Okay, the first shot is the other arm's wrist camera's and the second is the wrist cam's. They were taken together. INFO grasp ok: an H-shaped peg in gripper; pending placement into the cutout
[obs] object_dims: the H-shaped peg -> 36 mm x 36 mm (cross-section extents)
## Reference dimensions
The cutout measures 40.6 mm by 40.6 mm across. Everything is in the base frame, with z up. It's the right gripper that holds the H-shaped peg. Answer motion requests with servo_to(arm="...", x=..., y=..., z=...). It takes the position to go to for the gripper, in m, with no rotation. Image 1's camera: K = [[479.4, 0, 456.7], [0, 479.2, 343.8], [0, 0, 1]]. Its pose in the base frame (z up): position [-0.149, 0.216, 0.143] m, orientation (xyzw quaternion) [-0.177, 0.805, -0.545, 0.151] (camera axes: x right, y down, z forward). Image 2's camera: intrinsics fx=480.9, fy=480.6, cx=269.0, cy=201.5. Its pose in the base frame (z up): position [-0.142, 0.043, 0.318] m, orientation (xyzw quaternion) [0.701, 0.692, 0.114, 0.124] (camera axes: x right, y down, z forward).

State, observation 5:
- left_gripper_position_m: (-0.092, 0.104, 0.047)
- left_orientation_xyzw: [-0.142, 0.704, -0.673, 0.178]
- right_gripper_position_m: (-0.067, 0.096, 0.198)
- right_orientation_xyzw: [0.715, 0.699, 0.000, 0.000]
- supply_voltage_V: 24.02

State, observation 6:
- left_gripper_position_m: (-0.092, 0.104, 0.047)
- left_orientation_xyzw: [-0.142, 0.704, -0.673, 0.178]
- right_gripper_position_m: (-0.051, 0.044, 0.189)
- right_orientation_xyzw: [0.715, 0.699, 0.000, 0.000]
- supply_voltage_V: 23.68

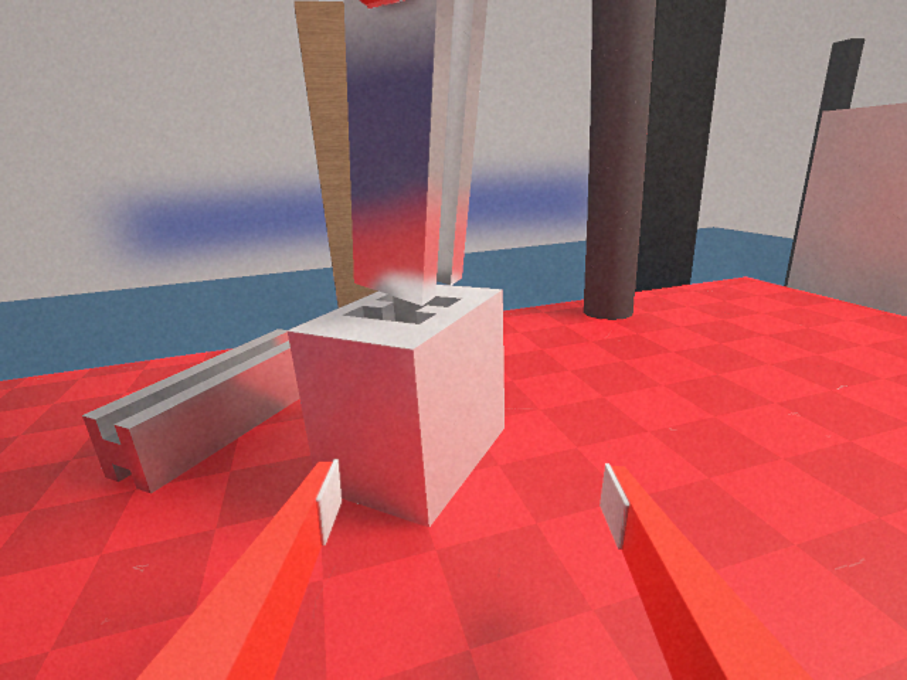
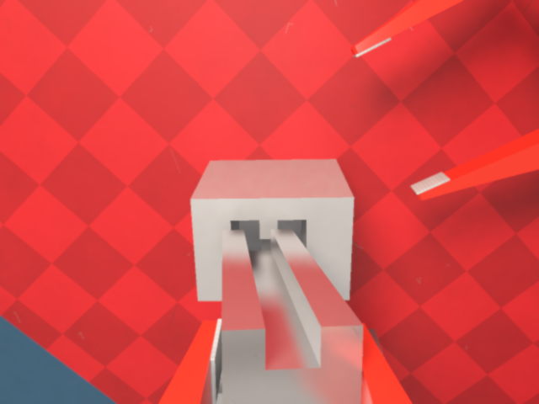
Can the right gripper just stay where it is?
servo_to(arm="right", x=-0.051, y=0.044, z=0.189)
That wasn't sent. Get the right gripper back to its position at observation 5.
servo_to(arm="right", x=-0.067, y=0.096, z=0.198)
